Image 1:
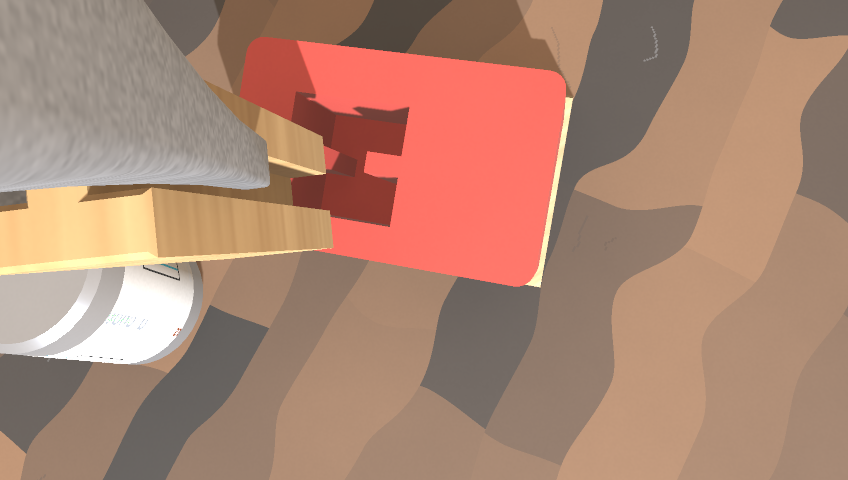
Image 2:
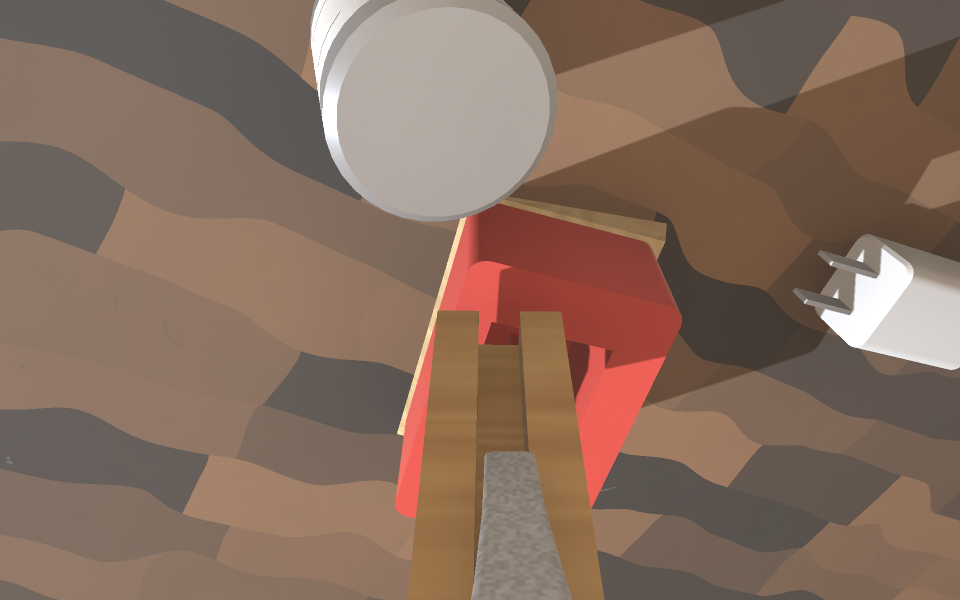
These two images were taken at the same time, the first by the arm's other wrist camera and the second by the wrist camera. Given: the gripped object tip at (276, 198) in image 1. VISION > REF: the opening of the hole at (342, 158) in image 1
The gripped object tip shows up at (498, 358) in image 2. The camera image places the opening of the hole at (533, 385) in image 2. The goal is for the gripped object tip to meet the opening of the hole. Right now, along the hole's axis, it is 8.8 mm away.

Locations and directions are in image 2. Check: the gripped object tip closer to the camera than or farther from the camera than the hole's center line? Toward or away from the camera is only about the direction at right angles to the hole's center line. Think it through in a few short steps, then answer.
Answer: Image 2: tip at (498, 358), hole at (533, 385)
Image 1: tip at (276, 198), hole at (342, 158)
Let g be the gap along the axis, d the offset away from image 2's camera, and s the offset to the right in image 2
s ≈ -7.4 mm
In image 2 it looks -6.5 mm out along the axis: 0.6 g + 0.8 d + 0.03 s = -6.5
In image 1 it looks 10.6 mm out along the axis: 0.33 g - 0.79 d + 0.51 s = 10.6
Solving: g = 8.9 mm, d = -14.5 mm
Answer: Closer
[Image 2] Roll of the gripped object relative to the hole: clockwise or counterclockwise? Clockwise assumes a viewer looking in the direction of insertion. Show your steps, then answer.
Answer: Across its tip, its midline runs from (442, 357) to (553, 359)
Matched to the hole, that would run from (444, 345) to (550, 370)
So it's rolled about 15° counterclockwise
Answer: Counterclockwise
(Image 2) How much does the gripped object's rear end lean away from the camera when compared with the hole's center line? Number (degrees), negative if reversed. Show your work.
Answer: Tip at (498, 358)
20 mm back along its center line: (499, 421)
If it were straight, that would be at (500, 418)
The difference has a component of 2.4 px farther from the camera
At about 4.1 px/mm, that's 2.4 / 4.1 = 0.6 mm
Its rear end leans asin(0.6 / 20) = 2° that way, so its tip points closer to the camera
Answer: 2
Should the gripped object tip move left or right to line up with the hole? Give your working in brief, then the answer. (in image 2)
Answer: Tip at (498, 358), hole at (533, 385)
Gap along the axis ≈ 8.8 mm
Pushed straight in, it lands at (497, 335)
Its miss has a component of 32.5 px left
Scale that way ≈ 4.39 px/mm
Offset = 32.5 / 4.39 = 7.4 mm
Answer: Right
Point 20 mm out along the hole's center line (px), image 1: (312, 146)
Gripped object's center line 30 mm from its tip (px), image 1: (215, 189)
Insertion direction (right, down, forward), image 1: [0.19, 0.00, 0.98]
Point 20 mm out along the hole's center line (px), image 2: (539, 443)
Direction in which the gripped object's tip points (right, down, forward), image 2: [0.01, -0.53, 0.85]
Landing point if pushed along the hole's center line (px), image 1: (291, 201)
